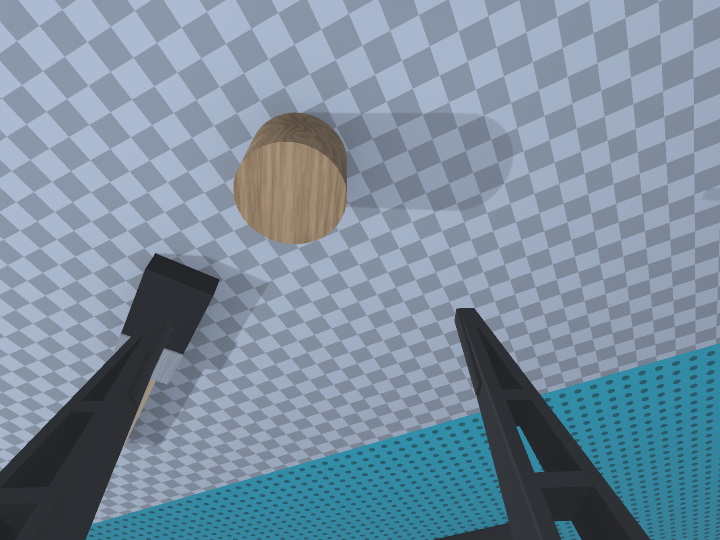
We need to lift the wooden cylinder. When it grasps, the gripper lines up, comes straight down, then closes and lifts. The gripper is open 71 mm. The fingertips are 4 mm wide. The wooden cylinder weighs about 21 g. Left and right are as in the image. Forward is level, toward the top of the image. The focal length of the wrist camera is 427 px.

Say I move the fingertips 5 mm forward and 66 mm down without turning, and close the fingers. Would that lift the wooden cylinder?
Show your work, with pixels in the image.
Open fingertips: (226, 187) and (419, 183)
Their height above the table: 18 mm
Way in: clear.
The fingers overlap it by 12 mm from their tips.
Width at the pads: 37 mm
Once gripped, the pads press on it head-on.
Weight: about 21 g
Center of mass: (295, 178), 2 mm horizontally from the middle of where it's gripped
The pads can hold that.
Answer: Yes.

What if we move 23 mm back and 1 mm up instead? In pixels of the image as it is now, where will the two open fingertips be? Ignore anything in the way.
(191, 387) and (445, 380)

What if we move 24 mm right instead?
(268, 320) and (550, 313)

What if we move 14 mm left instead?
(115, 323) and (400, 315)

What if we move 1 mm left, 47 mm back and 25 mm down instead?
(226, 368) and (421, 363)

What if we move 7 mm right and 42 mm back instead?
(230, 421) and (459, 414)

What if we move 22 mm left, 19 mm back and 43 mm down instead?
(163, 279) and (362, 274)

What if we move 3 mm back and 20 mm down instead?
(196, 281) and (440, 275)

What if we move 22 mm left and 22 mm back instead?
(113, 381) and (367, 374)
